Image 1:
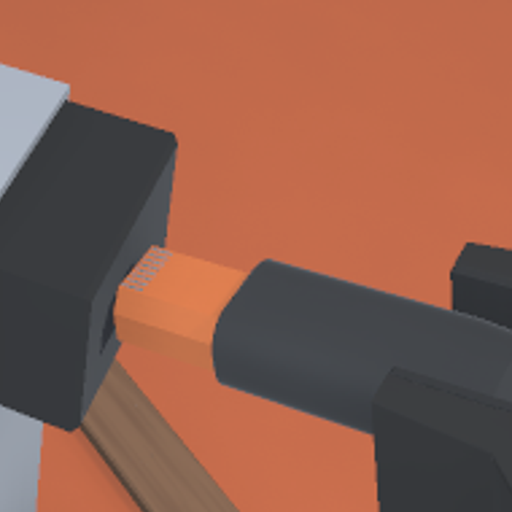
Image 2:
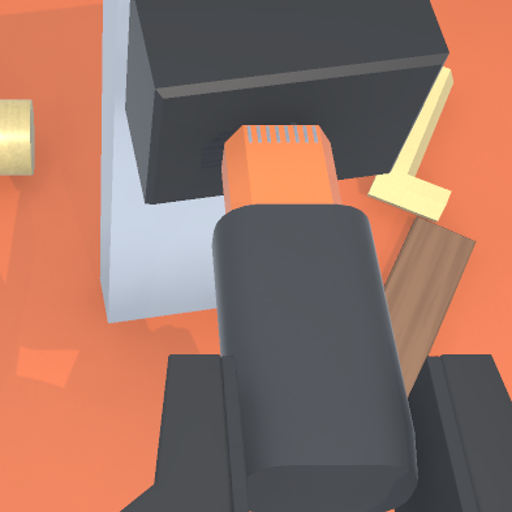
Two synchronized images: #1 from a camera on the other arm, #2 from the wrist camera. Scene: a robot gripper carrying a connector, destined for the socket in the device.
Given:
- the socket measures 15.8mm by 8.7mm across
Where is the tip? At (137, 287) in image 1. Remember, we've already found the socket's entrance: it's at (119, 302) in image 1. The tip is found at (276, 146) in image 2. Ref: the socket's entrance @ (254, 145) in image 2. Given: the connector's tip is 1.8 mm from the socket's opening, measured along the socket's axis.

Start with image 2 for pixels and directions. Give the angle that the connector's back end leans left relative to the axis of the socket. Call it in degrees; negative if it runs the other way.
+5
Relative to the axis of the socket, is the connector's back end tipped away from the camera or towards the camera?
Towards
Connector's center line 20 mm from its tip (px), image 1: (256, 324)
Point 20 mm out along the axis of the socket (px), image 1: (245, 347)
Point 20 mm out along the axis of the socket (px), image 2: (285, 261)
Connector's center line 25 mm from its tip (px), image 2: (295, 275)
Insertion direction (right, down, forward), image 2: [-0.16, -0.91, 0.38]
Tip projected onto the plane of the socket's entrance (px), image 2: (273, 136)
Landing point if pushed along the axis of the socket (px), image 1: (126, 283)
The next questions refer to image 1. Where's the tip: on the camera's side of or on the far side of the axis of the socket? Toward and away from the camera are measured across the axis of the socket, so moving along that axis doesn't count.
Far side
